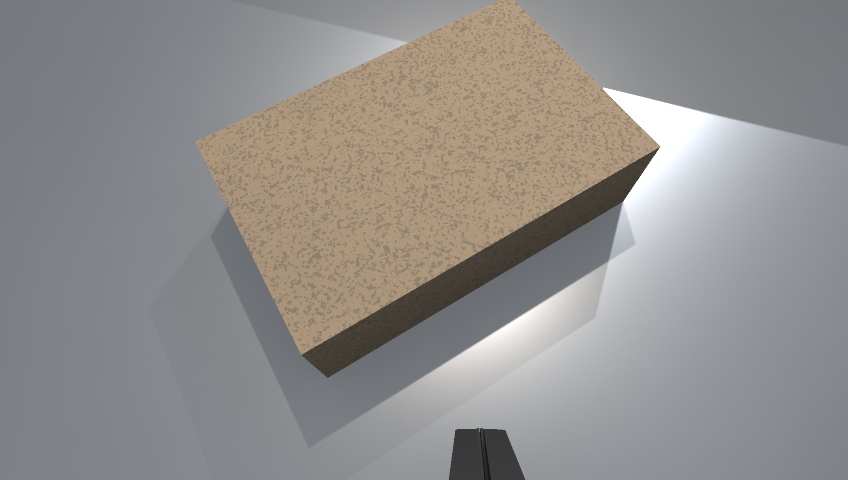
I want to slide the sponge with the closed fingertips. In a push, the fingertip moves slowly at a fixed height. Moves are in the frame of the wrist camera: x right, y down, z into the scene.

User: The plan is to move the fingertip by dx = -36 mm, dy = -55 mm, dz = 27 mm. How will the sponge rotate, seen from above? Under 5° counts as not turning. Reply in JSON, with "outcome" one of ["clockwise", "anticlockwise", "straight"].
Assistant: {"outcome": "clockwise"}

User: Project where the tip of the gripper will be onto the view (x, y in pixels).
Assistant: (348, 212)

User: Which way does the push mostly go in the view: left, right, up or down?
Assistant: up

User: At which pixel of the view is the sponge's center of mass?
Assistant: (425, 173)

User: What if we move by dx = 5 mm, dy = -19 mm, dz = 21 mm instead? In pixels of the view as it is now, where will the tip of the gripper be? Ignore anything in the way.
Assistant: (488, 337)
